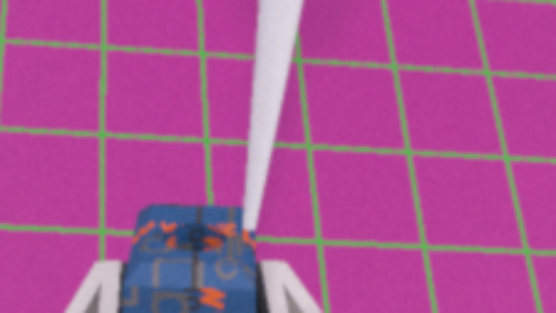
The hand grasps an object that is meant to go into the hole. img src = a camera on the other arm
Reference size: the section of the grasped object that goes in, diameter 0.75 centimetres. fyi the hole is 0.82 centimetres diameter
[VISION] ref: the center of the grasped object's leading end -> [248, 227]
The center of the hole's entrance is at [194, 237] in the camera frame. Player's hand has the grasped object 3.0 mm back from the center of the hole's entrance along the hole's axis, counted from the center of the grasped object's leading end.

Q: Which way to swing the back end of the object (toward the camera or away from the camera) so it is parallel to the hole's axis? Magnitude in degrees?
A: toward, 2 degrees
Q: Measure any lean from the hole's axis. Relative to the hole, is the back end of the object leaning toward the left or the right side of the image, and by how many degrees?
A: Toward the right side, 6 degrees
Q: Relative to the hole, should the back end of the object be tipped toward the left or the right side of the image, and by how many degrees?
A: Toward the left side, 6 degrees
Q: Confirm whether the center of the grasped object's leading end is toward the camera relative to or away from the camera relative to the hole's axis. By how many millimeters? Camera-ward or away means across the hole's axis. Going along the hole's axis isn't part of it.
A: toward, 3.2 mm
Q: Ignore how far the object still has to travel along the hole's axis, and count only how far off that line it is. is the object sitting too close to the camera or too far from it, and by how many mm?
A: too close to the camera, 3.2 mm
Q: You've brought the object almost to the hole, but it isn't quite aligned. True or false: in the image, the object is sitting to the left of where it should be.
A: False
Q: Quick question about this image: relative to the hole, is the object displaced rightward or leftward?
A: It's displaced rightward.
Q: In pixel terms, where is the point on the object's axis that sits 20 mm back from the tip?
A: [270, 72]
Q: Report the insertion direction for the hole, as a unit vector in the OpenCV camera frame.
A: [-0.01, 0.97, 0.23]
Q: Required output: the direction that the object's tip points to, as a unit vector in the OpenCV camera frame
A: [-0.12, 0.97, 0.19]
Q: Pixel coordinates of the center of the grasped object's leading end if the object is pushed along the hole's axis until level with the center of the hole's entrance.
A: [248, 250]
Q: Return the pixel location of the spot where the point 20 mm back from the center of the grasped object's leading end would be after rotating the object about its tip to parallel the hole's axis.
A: [252, 73]
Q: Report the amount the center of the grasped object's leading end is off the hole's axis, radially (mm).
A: 7.5 mm
